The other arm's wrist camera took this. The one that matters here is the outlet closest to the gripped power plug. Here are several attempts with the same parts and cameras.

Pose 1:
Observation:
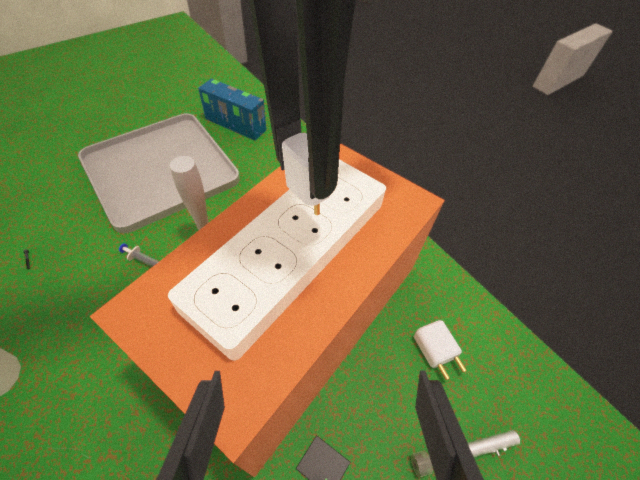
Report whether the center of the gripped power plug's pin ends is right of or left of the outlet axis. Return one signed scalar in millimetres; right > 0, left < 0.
+3

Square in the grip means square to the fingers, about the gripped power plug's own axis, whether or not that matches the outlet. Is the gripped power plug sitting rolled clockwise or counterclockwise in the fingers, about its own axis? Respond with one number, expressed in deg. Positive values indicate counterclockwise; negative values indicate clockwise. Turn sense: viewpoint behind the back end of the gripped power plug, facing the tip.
0.0

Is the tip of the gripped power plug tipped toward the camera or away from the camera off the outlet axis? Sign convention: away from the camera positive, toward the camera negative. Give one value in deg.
-2.8
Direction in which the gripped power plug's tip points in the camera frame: [0.02, 0.62, 0.78]
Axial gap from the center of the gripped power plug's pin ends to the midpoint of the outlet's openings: 21 mm

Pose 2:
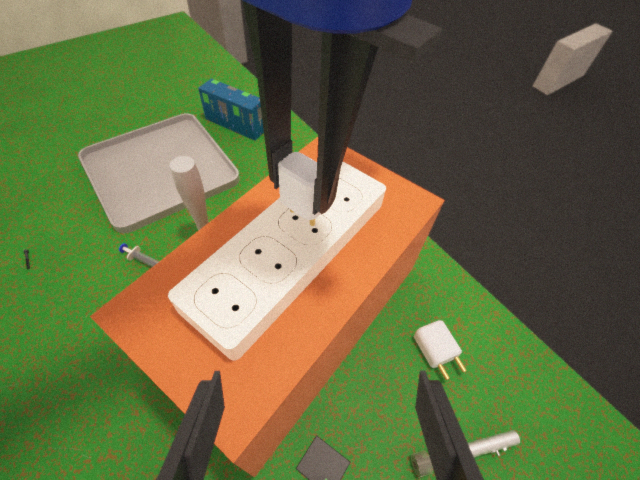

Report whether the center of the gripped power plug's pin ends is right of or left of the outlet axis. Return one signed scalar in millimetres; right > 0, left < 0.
-2

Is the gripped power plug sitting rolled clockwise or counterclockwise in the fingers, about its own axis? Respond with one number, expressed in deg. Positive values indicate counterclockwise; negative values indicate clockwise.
0.0

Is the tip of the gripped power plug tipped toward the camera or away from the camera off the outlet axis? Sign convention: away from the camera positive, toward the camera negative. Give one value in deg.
+0.9
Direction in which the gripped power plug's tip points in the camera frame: [-0.05, 0.57, 0.82]
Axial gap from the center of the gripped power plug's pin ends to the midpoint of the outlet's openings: 7 mm

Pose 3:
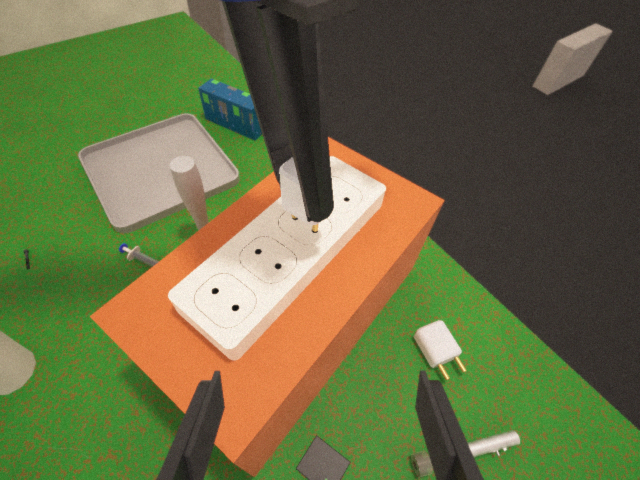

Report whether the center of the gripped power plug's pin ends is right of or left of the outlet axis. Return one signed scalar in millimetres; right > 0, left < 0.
0

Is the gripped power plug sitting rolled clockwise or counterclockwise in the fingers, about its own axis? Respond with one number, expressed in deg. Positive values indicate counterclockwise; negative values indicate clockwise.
+22.0

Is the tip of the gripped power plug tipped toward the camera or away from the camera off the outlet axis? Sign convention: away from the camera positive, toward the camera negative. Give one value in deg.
0.0
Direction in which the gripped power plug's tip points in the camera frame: [-0.04, 0.58, 0.81]
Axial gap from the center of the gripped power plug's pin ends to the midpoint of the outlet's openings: 10 mm

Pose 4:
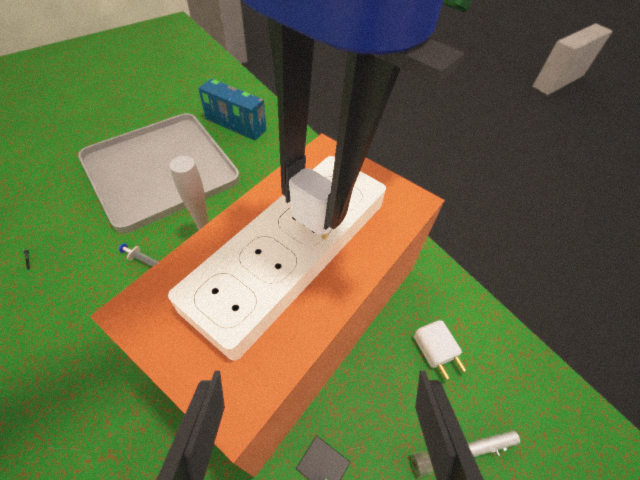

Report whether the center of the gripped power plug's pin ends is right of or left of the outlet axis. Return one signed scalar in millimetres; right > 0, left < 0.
+8

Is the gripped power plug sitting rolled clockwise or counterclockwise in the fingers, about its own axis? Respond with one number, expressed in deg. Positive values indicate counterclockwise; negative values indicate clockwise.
+0.1

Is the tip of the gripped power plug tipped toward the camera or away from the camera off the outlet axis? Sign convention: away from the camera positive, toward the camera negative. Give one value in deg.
+1.8
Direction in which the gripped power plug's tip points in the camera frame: [0.00, 0.56, 0.83]
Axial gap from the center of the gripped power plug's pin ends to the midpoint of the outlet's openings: 0 mm

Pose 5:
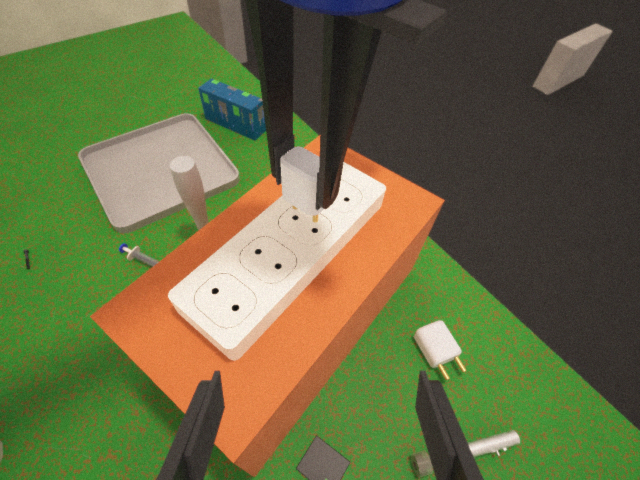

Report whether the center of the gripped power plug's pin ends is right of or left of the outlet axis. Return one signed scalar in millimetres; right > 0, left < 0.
0

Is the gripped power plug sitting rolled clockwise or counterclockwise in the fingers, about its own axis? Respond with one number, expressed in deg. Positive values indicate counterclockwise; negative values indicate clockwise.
0.0

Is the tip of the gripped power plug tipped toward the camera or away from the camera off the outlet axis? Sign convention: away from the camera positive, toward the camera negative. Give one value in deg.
0.0
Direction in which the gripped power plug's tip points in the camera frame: [-0.04, 0.58, 0.81]
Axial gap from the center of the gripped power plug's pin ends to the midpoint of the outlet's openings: 12 mm

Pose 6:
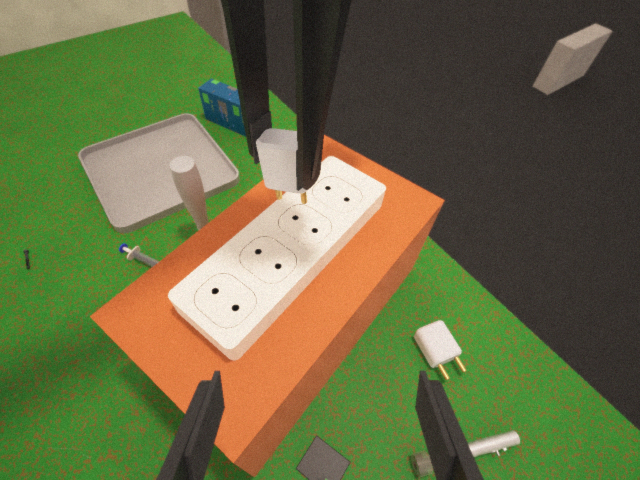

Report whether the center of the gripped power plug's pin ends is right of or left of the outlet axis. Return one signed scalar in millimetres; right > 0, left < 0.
-10

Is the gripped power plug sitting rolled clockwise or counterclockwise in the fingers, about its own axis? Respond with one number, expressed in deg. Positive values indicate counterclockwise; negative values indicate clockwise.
+20.5

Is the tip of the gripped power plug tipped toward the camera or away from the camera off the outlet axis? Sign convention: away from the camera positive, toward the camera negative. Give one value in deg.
-7.3
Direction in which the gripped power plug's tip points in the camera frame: [0.06, 0.68, 0.73]
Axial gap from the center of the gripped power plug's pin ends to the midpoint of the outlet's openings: 22 mm

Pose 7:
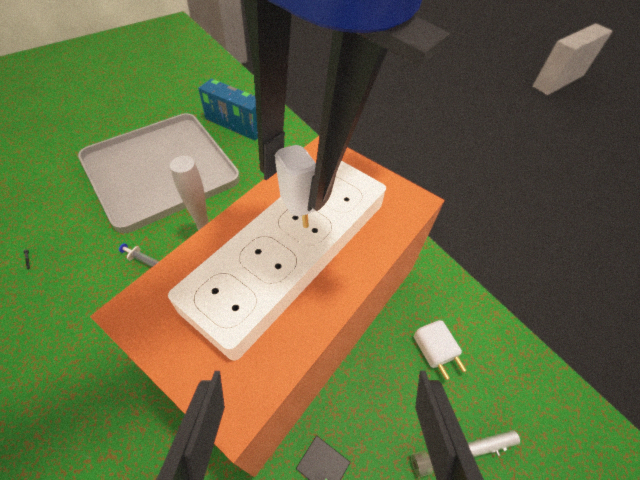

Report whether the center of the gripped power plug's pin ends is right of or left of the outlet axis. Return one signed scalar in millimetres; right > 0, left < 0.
-3

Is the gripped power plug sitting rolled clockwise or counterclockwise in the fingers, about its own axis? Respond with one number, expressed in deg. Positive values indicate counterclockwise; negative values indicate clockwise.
-29.0

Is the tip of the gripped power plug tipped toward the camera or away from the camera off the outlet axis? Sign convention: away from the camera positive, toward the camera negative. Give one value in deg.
-9.4
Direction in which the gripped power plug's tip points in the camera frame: [0.04, 0.71, 0.71]
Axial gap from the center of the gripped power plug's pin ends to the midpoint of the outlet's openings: 11 mm

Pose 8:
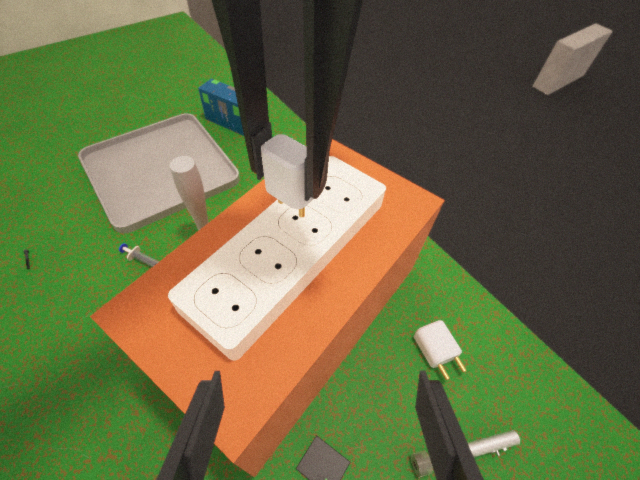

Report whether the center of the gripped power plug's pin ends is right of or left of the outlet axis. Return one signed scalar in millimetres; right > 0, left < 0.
-10

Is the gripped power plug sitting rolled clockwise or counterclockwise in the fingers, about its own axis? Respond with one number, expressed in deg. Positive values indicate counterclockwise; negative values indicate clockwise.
-9.7

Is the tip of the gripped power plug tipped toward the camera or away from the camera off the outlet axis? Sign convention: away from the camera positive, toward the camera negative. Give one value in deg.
-1.0
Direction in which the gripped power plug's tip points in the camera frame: [-0.03, 0.60, 0.80]
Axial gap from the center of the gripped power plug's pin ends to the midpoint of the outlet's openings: 28 mm
